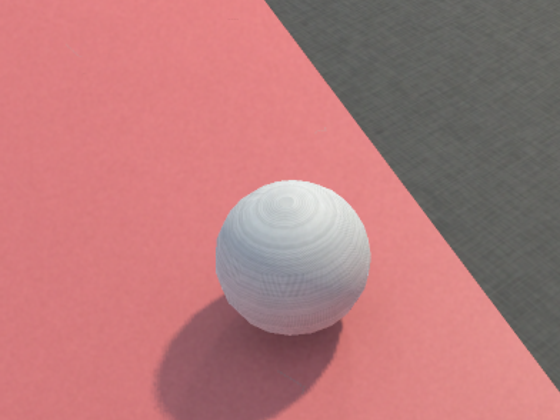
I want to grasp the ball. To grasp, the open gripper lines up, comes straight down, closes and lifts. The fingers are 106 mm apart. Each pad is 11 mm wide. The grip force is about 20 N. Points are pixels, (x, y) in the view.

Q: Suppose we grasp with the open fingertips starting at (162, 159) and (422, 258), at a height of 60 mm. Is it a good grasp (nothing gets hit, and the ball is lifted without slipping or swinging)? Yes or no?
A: No
